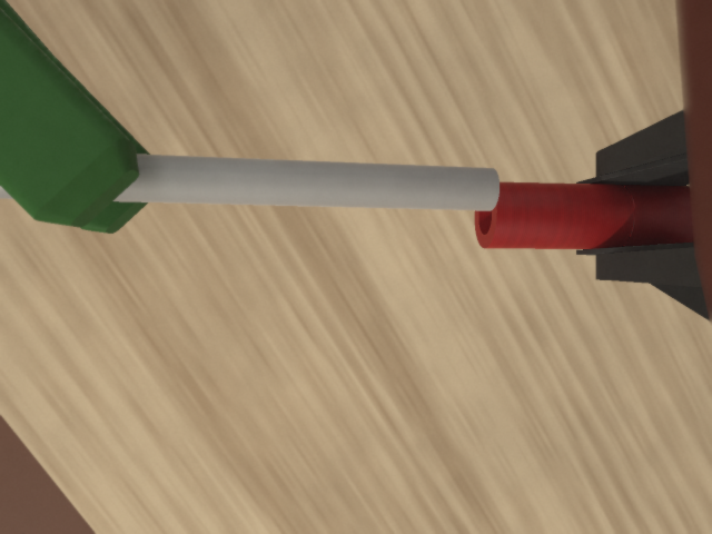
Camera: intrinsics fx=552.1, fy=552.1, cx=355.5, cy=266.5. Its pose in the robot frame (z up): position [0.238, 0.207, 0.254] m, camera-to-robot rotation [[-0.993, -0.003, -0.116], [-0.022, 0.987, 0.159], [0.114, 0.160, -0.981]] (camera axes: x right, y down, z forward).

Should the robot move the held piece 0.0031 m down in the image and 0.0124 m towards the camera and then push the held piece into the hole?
Not yet. That move goes the wrong way. Swing the held piece's tail end 4 deg away from the camera, pivoting on its tip. Move the held piece 0.0031 m down in the image and 0.0124 m away from the camera. Then guide it straight in.
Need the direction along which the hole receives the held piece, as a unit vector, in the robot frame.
[-1.00, 0.00, 0.01]
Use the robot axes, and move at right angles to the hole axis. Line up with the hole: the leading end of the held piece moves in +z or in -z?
-z
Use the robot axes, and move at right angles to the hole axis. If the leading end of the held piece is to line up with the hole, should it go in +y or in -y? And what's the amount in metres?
0.0036 m +y
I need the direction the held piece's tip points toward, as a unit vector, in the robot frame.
[-1.00, 0.01, -0.06]
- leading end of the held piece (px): [490, 189]
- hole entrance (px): [485, 215]
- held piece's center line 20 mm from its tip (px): [308, 183]
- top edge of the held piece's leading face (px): [491, 168]
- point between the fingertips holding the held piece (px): [121, 204]
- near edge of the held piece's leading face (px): [499, 189]
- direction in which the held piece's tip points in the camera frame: [0.98, 0.01, 0.17]
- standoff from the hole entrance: 0.0038 m
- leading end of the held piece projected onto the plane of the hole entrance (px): [524, 190]
